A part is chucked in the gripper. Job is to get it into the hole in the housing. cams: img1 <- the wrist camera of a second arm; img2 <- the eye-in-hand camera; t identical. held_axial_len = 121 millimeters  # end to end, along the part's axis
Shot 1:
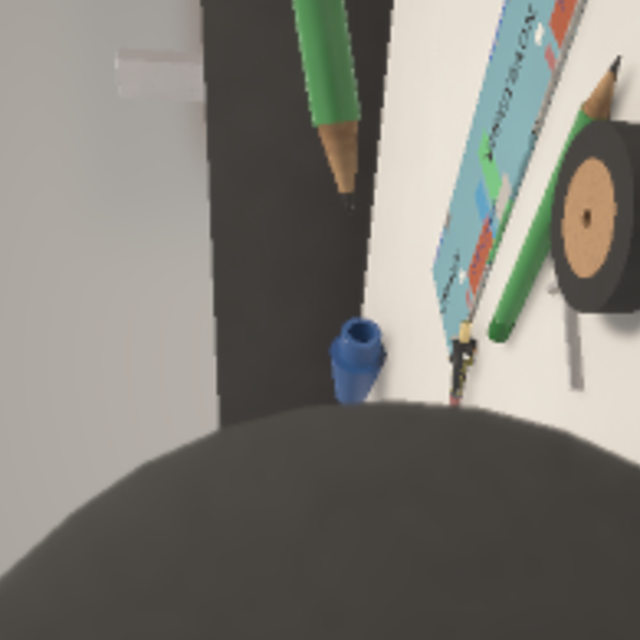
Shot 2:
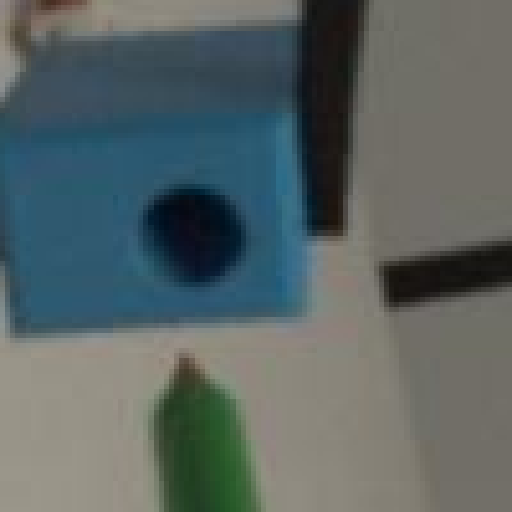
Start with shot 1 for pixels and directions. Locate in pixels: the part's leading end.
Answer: (351, 213)
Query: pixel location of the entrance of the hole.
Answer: (369, 425)
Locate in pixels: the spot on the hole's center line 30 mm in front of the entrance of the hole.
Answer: (368, 289)
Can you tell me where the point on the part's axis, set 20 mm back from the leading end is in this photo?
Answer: (334, 104)
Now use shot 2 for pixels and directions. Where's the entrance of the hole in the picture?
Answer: (188, 239)
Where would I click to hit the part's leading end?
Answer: (184, 358)
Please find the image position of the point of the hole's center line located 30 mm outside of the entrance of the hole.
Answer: (168, 325)
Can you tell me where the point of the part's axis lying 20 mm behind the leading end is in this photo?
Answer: (197, 436)
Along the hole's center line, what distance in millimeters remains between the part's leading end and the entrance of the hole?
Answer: 45.3 mm
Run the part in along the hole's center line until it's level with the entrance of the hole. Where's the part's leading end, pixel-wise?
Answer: (212, 221)
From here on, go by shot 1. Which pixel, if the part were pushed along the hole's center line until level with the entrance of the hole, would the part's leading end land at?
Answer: (353, 429)
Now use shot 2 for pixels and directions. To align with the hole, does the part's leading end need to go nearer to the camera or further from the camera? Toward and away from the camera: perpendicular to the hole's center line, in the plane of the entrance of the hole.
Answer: further
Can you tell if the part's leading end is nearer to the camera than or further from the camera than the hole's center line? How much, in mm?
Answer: 2.9 mm nearer
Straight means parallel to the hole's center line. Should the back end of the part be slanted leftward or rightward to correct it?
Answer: It should be slanted leftward.
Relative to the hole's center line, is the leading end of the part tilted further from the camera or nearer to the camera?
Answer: further
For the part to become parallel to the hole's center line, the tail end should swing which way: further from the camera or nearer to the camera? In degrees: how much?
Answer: 2° further
